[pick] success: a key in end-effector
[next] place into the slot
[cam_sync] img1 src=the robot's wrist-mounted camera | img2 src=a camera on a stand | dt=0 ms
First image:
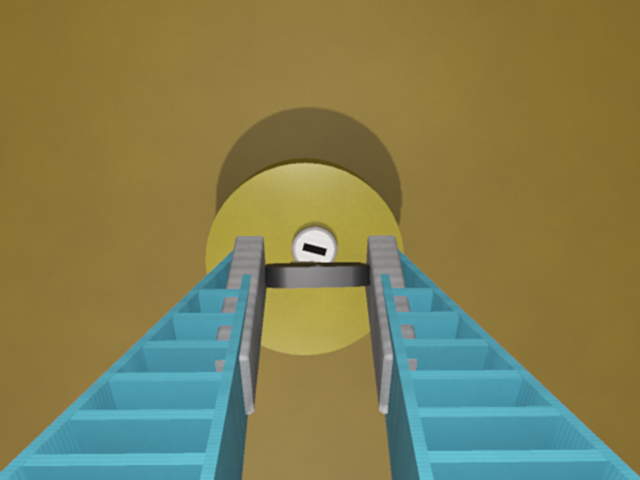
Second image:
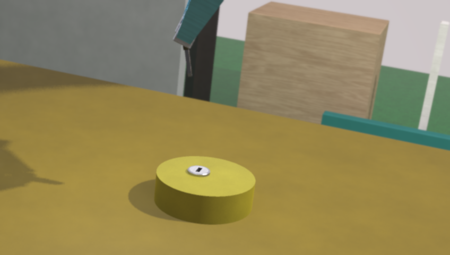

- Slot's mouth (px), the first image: x=314, y=249
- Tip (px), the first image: x=307, y=266
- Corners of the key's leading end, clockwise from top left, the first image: x=302, y=260, x=312, y=260, x=313, y=271, x=302, y=271
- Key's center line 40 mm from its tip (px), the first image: x=319, y=277
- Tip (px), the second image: x=190, y=76
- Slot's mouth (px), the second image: x=198, y=169
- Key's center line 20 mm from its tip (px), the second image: x=186, y=49
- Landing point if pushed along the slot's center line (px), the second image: x=180, y=169
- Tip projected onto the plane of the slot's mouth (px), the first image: x=306, y=213

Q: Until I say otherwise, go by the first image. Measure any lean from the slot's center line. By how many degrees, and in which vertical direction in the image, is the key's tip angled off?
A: 12° down

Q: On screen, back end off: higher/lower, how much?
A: Higher, 12°

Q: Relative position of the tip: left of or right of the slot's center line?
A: Left

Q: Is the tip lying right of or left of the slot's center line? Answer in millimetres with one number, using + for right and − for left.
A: -3.0

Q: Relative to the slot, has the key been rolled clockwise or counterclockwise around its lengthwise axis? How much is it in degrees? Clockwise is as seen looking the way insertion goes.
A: Counterclockwise, 16°

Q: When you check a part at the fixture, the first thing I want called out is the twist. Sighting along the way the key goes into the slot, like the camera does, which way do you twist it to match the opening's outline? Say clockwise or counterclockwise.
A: clockwise

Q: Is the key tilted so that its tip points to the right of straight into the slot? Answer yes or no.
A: no

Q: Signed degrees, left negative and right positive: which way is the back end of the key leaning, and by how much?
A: +3°

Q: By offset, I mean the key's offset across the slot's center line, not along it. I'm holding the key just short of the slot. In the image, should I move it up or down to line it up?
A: down

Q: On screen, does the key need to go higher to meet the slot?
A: No

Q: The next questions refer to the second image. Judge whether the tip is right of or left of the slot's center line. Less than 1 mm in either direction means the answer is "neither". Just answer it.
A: Left
